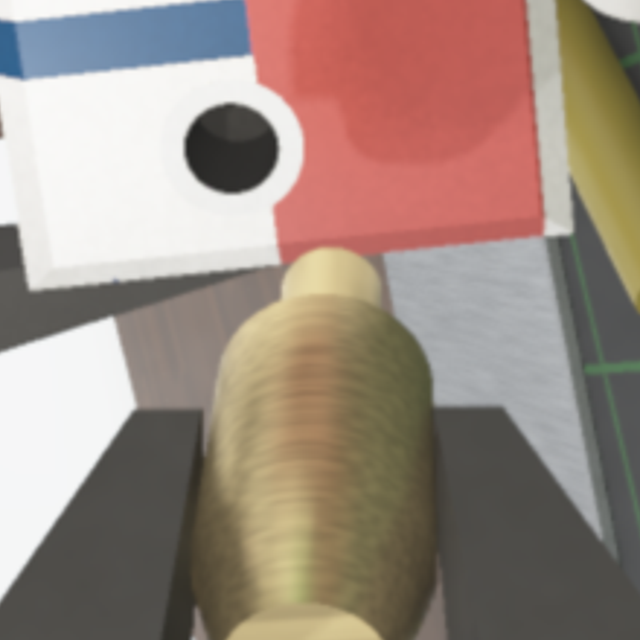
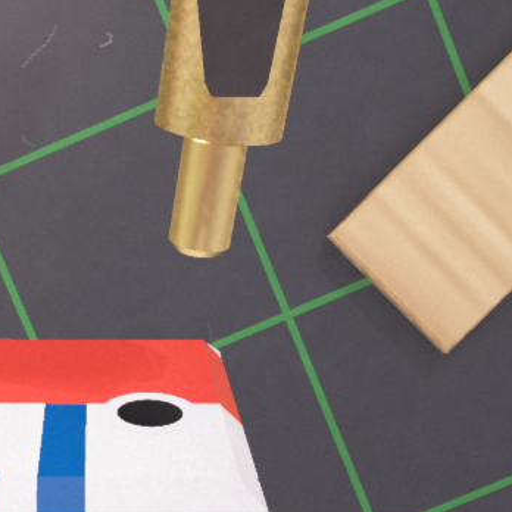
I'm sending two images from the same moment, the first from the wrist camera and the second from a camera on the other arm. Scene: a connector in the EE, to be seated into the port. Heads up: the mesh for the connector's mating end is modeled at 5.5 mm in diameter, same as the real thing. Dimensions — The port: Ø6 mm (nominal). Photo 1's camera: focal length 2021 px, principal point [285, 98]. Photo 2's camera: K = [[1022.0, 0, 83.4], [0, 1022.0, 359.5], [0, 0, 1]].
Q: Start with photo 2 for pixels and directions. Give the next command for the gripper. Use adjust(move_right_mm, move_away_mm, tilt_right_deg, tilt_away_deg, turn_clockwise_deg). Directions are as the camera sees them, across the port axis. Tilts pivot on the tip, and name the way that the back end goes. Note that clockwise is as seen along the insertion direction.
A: adjust(-3.8, -5.9, -7, 3, 0)
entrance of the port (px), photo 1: [231, 148]
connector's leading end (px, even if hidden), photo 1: [332, 285]
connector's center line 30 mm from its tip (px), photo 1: [309, 626]
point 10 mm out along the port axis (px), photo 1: [225, 202]
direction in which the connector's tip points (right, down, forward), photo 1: [0.05, -0.39, 0.92]
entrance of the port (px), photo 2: [149, 413]
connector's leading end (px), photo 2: [197, 250]
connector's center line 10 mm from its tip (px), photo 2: [215, 140]
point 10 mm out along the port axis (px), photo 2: [152, 307]
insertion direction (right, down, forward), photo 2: [0.00, 0.93, 0.37]
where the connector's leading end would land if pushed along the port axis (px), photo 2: [191, 388]
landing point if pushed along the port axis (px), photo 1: [329, 204]
